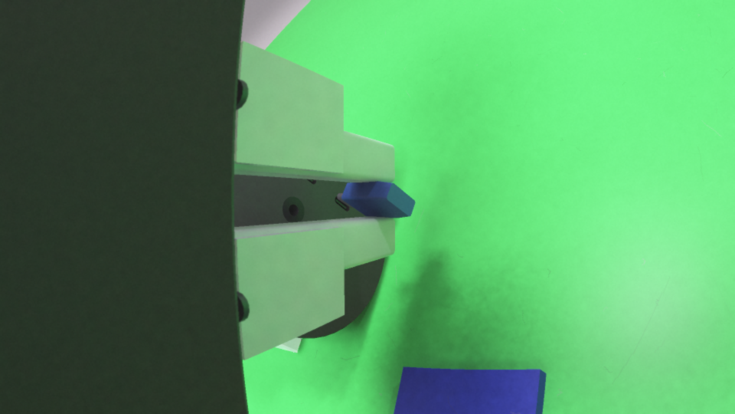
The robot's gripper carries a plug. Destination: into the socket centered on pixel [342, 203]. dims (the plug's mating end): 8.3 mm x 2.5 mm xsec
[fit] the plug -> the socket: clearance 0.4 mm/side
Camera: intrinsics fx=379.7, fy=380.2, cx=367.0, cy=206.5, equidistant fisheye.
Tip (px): [344, 200]
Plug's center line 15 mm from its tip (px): [372, 200]
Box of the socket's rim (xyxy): [334, 196, 349, 211]
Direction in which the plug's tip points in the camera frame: [-0.68, -0.01, 0.73]
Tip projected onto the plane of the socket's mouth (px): [322, 205]
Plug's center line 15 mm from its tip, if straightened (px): [375, 193]

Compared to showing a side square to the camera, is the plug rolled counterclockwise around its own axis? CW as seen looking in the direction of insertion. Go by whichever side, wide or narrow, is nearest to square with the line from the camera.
No

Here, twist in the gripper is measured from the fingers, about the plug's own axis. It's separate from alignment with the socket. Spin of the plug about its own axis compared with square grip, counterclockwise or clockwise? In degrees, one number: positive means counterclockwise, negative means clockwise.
-28

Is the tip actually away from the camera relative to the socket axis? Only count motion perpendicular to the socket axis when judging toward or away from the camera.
No

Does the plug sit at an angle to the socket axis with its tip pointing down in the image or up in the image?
Up

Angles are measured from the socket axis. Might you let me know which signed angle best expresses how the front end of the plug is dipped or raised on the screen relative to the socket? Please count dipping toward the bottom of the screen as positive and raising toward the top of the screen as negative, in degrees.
-8°

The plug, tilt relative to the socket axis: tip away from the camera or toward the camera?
Away

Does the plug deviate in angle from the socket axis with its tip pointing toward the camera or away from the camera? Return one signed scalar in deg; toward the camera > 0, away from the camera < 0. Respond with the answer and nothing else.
-7
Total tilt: 10°
